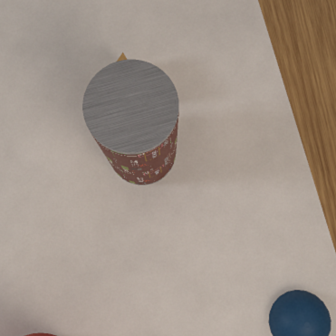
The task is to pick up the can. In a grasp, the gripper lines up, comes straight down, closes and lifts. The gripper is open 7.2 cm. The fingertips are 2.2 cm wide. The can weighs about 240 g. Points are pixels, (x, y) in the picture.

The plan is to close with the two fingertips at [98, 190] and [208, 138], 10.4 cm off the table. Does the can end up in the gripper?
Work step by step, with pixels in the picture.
Way in: clear.
The fingers overlap it by 3.0 cm from their tips.
They meet a corner or a slope.
That's too steep for friction to hold.
Answer: No
